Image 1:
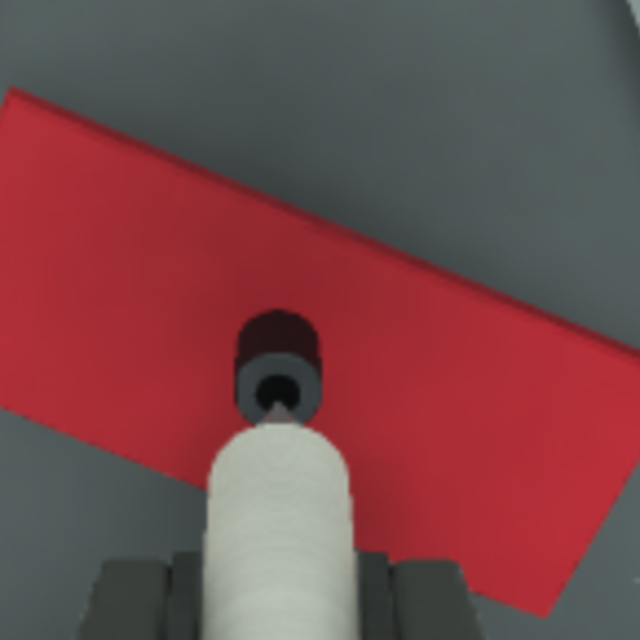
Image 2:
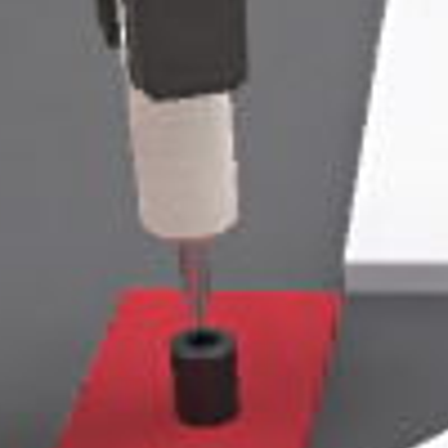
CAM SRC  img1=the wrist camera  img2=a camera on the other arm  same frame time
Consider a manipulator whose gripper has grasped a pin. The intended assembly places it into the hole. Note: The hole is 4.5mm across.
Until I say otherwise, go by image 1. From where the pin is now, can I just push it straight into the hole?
Yes. It's lined up and straight, so push it straight in.
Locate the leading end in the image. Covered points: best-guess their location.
x=278, y=404
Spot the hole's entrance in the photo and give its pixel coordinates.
x=277, y=394
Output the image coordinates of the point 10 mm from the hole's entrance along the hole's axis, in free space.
x=277, y=442
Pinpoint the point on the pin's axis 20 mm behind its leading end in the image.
x=279, y=506
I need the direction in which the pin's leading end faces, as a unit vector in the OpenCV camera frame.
[0.00, -0.28, 0.96]
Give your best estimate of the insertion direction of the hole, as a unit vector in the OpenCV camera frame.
[0.01, -0.28, 0.96]
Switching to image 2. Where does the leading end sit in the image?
x=199, y=328
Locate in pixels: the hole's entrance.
x=202, y=340
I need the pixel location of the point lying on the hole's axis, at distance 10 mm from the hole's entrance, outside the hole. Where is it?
x=195, y=271
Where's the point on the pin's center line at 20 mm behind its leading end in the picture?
x=187, y=188
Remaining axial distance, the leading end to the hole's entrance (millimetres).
1.8 mm
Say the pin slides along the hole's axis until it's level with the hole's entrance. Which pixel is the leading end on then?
x=201, y=340
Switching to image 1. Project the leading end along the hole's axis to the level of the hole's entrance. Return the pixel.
x=278, y=396
